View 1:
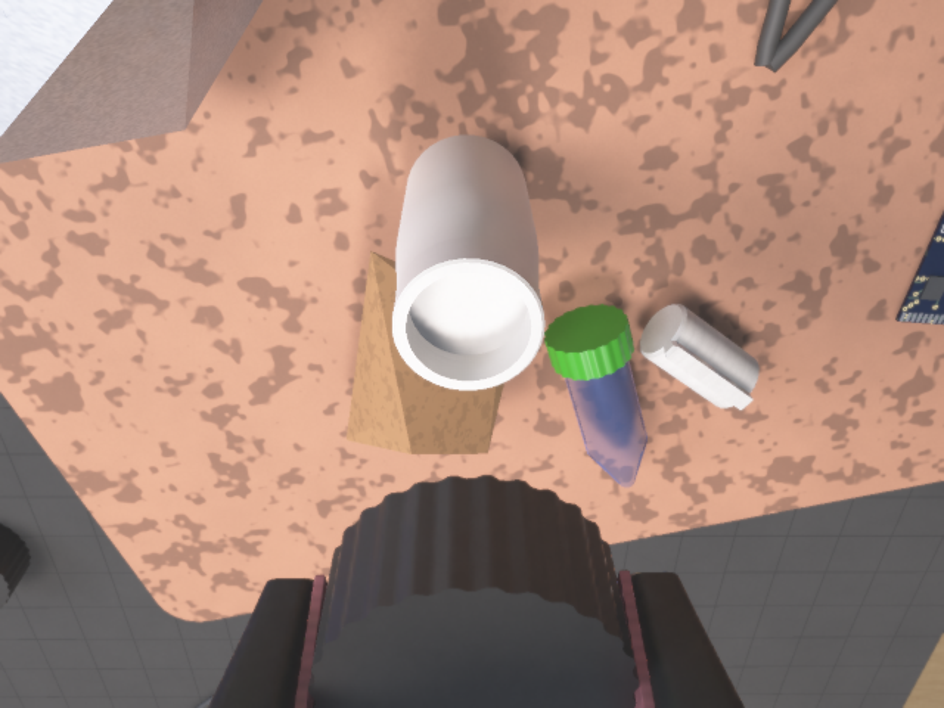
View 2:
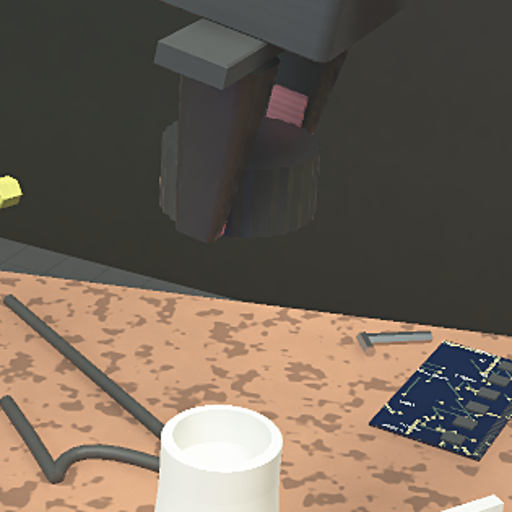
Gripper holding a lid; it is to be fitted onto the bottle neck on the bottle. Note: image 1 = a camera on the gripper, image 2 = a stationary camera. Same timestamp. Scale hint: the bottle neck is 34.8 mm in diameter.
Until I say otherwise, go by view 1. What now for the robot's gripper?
It's lined up and straight, so slide it straight on.
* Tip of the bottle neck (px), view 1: (468, 329)
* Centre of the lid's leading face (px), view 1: (472, 581)
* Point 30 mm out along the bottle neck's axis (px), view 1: (469, 408)
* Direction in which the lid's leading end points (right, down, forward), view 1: [-0.01, -0.54, 0.84]
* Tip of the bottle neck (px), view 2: (222, 435)
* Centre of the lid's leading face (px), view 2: (237, 205)
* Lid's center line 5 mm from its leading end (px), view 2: (239, 188)
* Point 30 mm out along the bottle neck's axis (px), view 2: (228, 344)
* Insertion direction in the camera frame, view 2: [-0.10, 0.90, 0.43]
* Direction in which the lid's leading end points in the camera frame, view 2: [-0.10, 0.90, 0.43]
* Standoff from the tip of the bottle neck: 72.0 mm
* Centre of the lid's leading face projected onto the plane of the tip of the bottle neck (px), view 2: (222, 435)
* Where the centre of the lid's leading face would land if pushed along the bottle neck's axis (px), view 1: (468, 329)
